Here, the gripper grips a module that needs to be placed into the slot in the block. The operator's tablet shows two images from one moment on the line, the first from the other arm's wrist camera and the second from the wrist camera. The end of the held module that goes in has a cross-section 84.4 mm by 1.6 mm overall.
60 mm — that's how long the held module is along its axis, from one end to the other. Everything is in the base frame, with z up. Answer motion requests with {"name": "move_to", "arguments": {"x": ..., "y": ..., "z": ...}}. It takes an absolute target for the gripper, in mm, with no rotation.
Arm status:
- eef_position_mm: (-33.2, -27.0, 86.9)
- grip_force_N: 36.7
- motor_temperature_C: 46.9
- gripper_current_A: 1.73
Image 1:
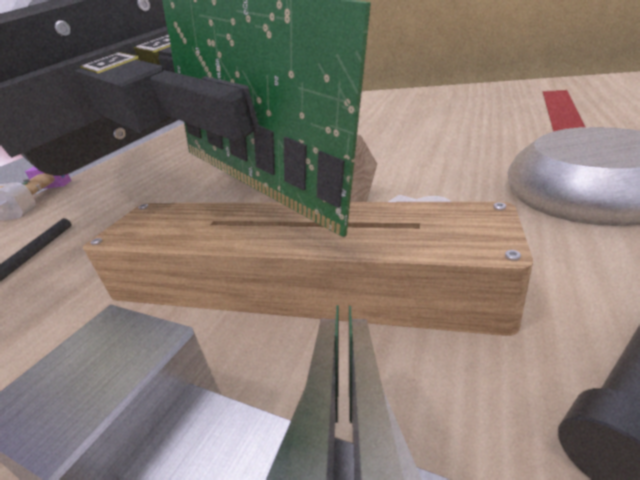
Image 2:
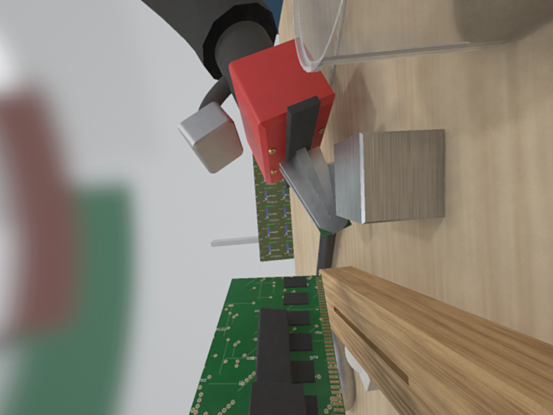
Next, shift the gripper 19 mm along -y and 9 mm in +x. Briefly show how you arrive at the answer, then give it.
Now at (-33.2, -27.0, 86.9)
Move by (9.0, -19.0, 0.0)
x: -33.2 + 9.0 = -24.2
y: -27.0 - 19.0 = -46.0
z: 86.9 + 0.0 = 86.9
Final answer: {"name": "move_to", "arguments": {"x": -24.2, "y": -46.0, "z": 86.9}}
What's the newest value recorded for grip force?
36.7 N
